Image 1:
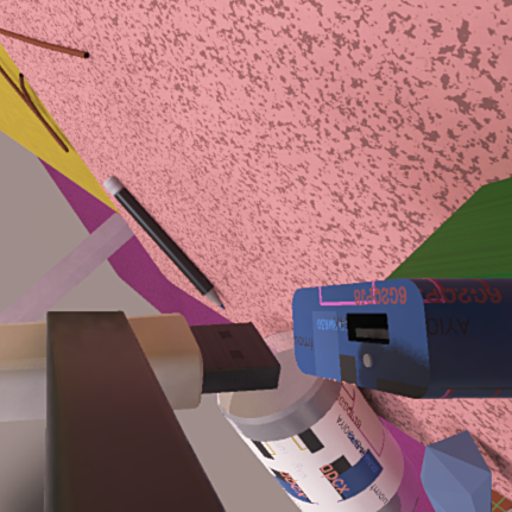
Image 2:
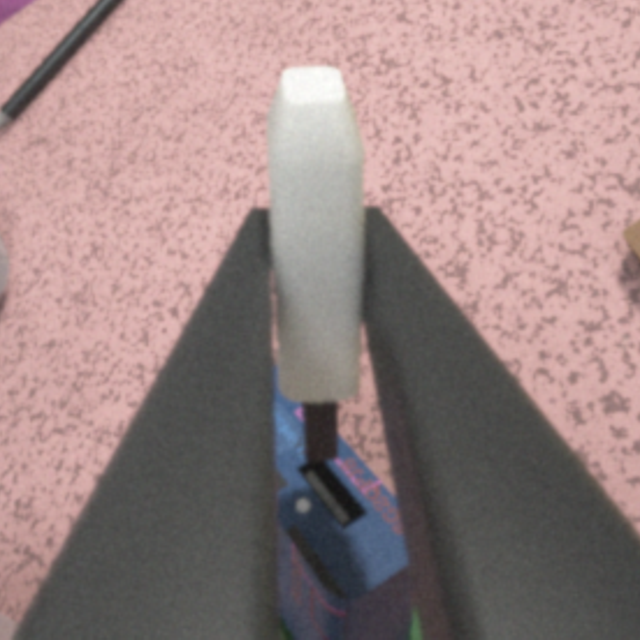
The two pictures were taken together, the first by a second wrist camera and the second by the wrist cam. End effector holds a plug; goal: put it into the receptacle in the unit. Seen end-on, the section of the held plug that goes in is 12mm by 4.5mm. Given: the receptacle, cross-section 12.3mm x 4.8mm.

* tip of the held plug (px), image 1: [264, 353]
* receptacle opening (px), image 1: [366, 327]
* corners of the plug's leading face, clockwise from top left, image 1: [252, 321], [282, 365], [278, 390], [250, 343]
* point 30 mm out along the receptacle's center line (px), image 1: [183, 328]
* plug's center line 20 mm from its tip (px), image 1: [139, 361]
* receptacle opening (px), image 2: [330, 490]
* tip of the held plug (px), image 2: [318, 424]
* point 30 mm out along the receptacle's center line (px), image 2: [339, 337]
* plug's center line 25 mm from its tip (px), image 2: [316, 284]
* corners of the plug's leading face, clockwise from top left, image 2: [300, 390], [330, 389], [338, 461], [304, 462]
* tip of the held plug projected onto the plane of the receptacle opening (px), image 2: [314, 509]
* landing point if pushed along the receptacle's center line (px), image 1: [372, 353]
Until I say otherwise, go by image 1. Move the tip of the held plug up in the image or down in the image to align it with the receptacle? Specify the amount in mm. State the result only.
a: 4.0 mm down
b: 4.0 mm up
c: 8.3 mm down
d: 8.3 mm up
b
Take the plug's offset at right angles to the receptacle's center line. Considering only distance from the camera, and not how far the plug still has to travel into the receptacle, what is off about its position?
It is too close to the camera
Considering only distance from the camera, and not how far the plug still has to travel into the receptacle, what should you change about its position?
Move it farther from the camera
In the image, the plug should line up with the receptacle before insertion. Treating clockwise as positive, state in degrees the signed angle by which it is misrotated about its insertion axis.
+32°
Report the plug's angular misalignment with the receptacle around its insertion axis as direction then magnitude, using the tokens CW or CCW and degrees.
CW 32
